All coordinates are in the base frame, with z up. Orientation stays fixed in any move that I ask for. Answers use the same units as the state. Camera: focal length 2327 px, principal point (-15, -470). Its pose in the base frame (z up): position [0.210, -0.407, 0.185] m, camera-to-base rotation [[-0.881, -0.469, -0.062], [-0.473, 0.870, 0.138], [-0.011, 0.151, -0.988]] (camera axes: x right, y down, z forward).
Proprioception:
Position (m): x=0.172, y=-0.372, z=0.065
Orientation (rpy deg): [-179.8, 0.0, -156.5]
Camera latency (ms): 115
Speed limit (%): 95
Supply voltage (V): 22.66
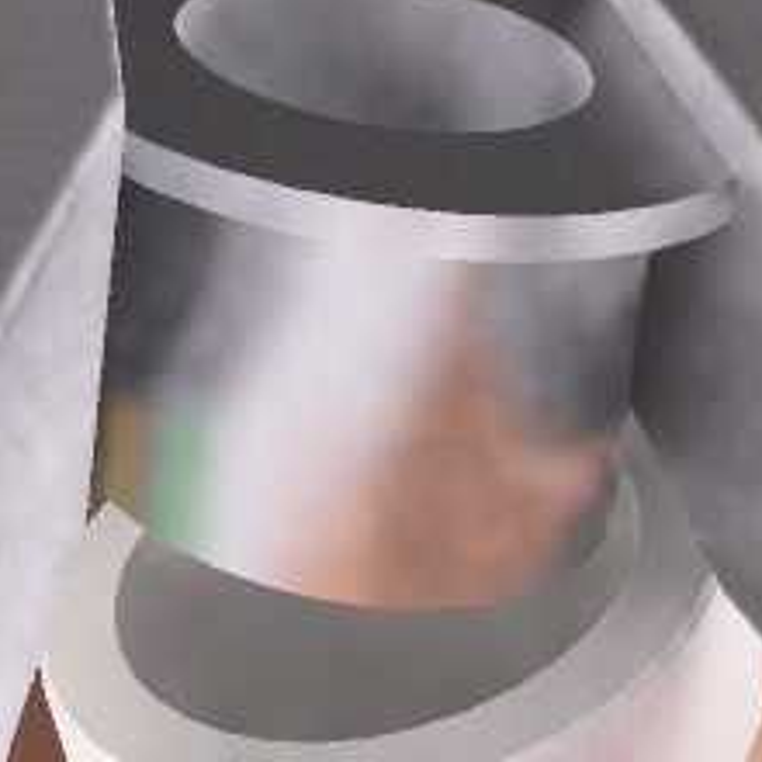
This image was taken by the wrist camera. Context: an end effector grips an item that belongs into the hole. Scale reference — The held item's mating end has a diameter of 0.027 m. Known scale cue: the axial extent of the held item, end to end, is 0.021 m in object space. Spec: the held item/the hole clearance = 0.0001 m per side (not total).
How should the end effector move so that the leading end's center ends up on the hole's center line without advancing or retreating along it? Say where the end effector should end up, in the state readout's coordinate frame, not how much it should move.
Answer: x=0.172, y=-0.372, z=0.064

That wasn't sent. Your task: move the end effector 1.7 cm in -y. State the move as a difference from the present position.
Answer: x=0.000, y=-0.017, z=0.000
